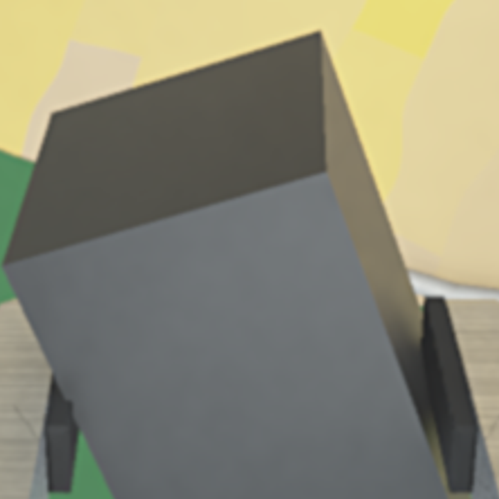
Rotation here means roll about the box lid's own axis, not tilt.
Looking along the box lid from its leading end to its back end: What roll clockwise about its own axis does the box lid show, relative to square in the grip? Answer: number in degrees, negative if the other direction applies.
20

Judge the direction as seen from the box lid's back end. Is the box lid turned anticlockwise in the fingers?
yes

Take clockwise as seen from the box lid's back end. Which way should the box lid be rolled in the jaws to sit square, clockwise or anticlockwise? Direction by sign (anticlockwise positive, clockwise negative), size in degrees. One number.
-20

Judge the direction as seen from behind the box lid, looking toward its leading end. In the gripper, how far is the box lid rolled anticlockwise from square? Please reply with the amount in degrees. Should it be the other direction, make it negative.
20
